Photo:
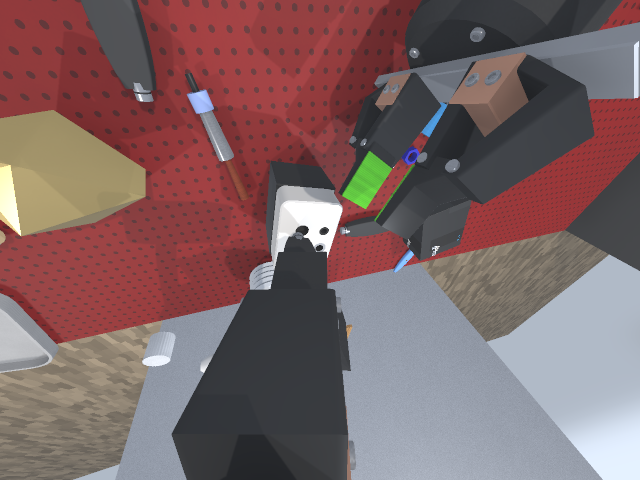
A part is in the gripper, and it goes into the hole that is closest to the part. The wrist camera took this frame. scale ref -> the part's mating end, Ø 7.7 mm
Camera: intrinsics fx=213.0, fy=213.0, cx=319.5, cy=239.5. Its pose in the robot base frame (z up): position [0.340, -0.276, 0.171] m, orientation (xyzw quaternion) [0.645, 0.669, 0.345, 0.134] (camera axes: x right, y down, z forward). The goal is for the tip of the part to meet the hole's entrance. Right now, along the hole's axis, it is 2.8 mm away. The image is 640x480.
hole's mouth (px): (302, 230)
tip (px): (297, 237)
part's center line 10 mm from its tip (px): (298, 245)
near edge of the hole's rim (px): (300, 225)
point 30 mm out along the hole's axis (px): (313, 263)
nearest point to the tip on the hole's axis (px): (303, 233)
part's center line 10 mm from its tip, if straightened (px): (300, 247)
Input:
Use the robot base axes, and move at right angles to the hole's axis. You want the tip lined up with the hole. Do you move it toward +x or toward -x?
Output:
-x
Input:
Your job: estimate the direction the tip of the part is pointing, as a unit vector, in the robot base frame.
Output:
[0.13, 0.15, -0.98]
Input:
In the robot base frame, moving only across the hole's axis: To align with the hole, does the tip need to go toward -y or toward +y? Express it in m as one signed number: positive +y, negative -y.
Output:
0.0032
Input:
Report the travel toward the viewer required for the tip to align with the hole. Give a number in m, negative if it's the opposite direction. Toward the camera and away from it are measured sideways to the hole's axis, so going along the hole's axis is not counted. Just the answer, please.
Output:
0.0015
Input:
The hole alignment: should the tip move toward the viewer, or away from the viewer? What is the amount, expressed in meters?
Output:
toward, 0.0015 m
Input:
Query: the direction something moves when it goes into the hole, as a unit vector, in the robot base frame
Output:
[0.00, 0.00, -1.00]
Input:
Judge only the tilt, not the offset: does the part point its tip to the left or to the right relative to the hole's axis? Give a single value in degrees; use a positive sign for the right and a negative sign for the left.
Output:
6
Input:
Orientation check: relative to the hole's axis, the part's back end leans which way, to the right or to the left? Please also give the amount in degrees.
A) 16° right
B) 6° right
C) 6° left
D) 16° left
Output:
C
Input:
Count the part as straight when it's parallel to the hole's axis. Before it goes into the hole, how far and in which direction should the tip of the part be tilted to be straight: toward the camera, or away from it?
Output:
10° toward the camera
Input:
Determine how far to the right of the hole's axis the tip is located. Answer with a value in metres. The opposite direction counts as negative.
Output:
-0.0039
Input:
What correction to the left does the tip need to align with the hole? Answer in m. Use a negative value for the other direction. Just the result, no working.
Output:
-0.0039
